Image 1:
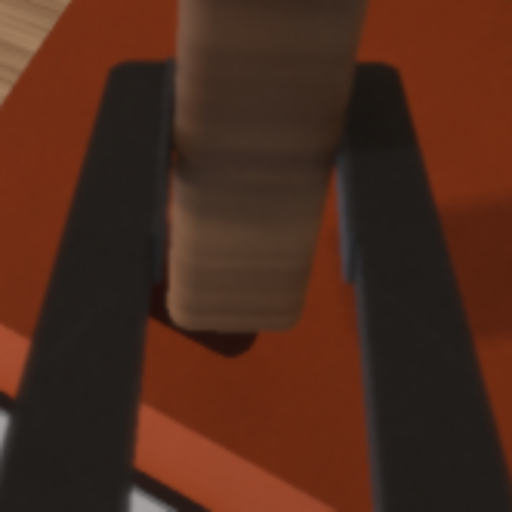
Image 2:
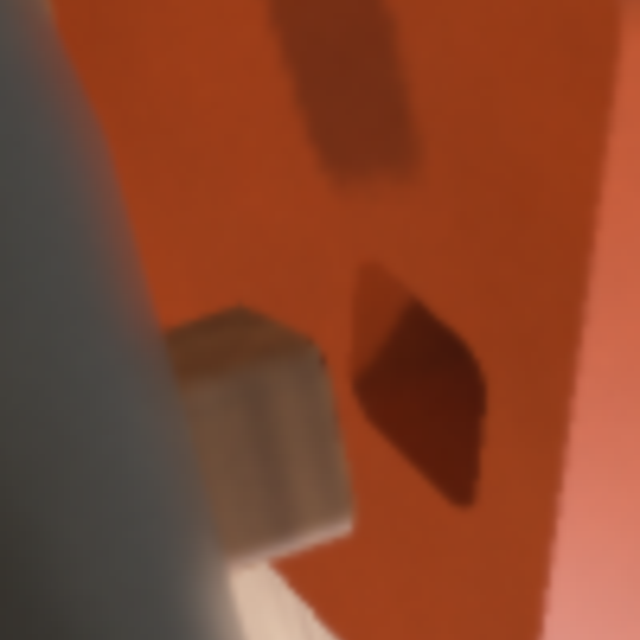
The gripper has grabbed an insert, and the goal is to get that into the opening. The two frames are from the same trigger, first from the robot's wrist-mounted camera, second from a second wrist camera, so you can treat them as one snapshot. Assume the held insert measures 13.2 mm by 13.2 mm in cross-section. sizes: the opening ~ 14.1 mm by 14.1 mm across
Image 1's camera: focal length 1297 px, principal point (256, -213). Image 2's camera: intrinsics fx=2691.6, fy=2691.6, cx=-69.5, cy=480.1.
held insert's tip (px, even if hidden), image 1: (236, 267)
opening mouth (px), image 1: (213, 274)
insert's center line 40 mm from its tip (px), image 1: (262, 43)
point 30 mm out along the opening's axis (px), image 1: (210, 161)
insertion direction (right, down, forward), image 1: [-0.01, 0.63, 0.78]
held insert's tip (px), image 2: (300, 414)
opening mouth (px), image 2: (415, 383)
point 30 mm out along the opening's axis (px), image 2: (11, 565)
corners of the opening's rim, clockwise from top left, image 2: (356, 240), (490, 365), (473, 526), (347, 400)
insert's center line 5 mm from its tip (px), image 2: (227, 439)
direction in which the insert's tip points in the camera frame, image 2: [0.92, -0.31, 0.22]
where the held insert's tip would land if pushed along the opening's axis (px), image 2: (429, 357)
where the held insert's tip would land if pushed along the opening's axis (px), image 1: (235, 299)
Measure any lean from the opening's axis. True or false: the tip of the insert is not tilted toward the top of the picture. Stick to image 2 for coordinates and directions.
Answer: True
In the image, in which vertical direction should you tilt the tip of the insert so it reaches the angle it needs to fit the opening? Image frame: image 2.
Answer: Up
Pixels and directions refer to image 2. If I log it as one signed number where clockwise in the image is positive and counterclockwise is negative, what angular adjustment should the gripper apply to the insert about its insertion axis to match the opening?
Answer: 26°
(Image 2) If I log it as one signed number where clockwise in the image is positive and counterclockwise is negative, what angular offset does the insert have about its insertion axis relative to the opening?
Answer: -26°
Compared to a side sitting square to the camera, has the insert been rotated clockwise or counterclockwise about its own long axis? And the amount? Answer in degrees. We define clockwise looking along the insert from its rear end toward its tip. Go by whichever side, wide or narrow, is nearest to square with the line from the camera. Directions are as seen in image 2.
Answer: clockwise, 21°
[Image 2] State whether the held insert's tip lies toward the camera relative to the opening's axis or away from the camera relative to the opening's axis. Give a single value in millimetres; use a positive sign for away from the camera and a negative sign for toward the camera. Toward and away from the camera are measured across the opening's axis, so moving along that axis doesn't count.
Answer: -3.3
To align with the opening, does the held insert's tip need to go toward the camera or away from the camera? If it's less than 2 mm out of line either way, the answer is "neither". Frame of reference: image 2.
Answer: away
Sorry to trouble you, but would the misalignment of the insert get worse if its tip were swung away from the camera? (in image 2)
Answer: No
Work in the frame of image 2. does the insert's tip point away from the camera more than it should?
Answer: no
